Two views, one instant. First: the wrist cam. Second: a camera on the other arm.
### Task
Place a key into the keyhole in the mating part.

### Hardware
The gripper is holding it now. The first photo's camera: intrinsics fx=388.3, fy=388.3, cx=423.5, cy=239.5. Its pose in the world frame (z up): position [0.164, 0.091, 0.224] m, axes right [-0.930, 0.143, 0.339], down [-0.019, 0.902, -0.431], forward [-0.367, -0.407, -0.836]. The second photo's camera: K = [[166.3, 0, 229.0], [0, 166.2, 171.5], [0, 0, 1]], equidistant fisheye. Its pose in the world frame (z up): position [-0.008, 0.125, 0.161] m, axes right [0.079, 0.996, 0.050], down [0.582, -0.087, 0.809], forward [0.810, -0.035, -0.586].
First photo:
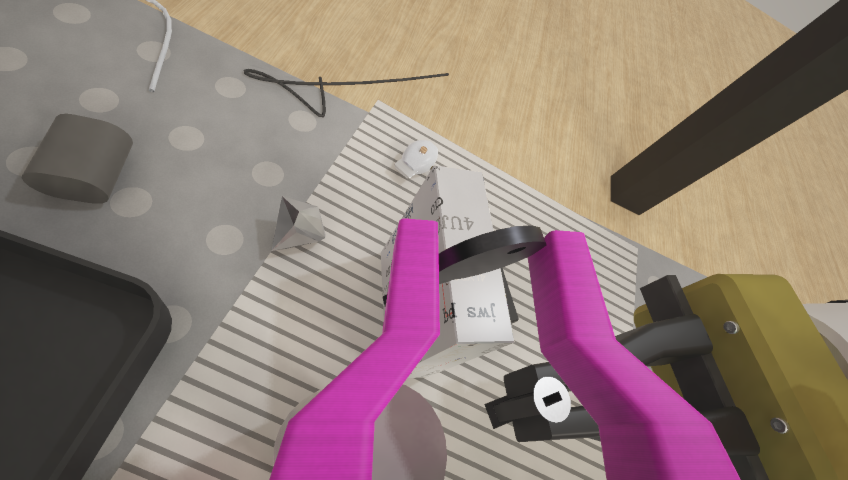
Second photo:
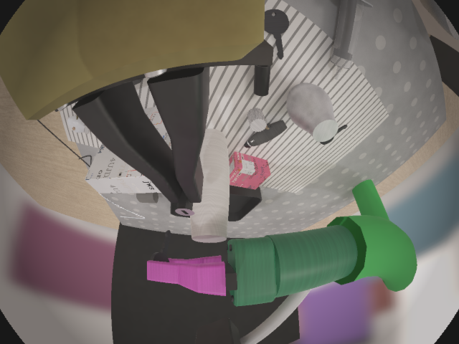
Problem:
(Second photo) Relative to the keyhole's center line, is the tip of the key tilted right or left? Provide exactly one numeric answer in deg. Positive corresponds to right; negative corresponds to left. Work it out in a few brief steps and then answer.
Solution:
Tip at (168, 230)
30 mm back along its center line: (162, 258)
If it were straight, that would be at (165, 262)
The difference has a component of 2.8 px left
At about 1.16 px/mm, that's 2.8 / 1.16 = 2.4 mm
Its back end leans asin(2.4 / 30) = 5° that way, so its tip points right
Answer: 5

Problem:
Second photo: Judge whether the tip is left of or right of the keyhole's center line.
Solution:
left

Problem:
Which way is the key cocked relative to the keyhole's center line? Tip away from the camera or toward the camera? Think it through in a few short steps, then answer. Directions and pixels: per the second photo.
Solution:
If it were straight, the key would be seen about 77° from end-on
It's seen about 56° from end-on
Its back end leans 77 - 56 = 21° toward the camera, so its tip points away from the camera
Answer: away

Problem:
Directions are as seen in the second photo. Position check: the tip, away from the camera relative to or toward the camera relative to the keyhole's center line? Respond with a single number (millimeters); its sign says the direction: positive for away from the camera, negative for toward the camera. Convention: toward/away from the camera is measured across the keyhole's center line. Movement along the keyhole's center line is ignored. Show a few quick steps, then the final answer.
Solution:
The second photo: tip at (168, 230), keyhole at (184, 212)
The first photo: tip at (386, 302), keyhole at (552, 399)
Let g be the gap along the axis, d the offset away from the second photo's camera, and s the offset to the right in the second photo
s ≈ -10.3 mm
In the second photo it looks 19.6 mm out along the axis: 0.94 g + 0.35 d + 0.02 s = 19.6
In the first photo it looks -35.8 mm out along the axis: 0.6 g - 0.72 d - 0.36 s = -35.8
Solving: g = 0.5 mm, d = 55.3 mm
Answer: 55.3

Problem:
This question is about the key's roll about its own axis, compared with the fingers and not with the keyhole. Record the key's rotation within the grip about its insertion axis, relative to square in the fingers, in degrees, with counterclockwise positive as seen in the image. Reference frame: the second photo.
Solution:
+20°

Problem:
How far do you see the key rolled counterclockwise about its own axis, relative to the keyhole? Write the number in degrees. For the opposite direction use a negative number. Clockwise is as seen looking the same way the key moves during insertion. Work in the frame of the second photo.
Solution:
1

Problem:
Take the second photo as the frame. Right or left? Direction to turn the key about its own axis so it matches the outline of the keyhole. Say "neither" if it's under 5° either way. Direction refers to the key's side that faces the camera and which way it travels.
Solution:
neither
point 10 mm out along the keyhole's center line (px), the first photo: (574, 393)
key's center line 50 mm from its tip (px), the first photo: (531, 234)
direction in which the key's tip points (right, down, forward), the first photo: [-0.64, 0.38, 0.67]
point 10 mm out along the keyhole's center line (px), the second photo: (183, 227)
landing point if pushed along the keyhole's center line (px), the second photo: (168, 230)
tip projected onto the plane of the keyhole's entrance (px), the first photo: (385, 303)

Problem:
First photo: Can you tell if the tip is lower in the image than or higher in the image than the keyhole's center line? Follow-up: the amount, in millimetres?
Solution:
higher, 45.9 mm
